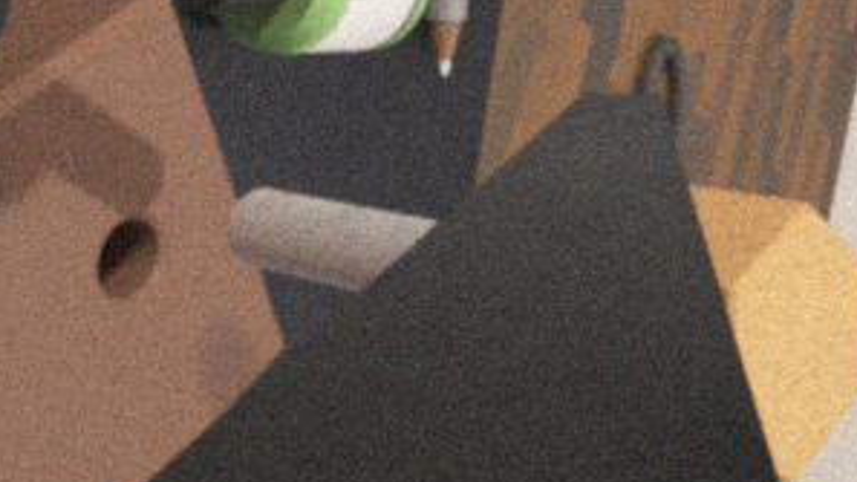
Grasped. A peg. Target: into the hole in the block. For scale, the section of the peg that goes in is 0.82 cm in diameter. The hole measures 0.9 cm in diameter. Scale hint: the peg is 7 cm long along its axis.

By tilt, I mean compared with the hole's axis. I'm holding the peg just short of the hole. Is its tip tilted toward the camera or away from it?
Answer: Away from the camera.
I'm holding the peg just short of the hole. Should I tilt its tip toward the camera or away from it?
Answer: Toward the camera.
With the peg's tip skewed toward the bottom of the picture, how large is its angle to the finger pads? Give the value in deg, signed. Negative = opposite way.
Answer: 6
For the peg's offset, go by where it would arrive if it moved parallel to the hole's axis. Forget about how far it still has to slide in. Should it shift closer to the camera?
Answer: Yes
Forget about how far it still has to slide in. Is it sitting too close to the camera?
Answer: No
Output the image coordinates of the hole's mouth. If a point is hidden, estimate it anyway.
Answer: (133, 259)
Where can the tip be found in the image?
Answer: (260, 226)
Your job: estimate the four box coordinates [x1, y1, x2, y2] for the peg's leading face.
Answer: [227, 189, 292, 265]
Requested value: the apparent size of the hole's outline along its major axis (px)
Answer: 85 px
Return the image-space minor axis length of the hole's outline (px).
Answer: 58 px
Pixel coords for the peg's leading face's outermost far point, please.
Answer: (290, 233)
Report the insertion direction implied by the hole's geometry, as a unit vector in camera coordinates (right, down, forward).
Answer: [-0.92, -0.09, 0.38]
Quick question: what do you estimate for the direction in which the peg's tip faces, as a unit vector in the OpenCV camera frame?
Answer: [-0.80, -0.04, 0.60]
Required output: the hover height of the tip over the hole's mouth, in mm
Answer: 15 mm
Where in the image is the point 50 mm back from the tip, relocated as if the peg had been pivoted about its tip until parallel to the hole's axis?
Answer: (682, 306)
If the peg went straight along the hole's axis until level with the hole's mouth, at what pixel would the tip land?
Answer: (154, 207)
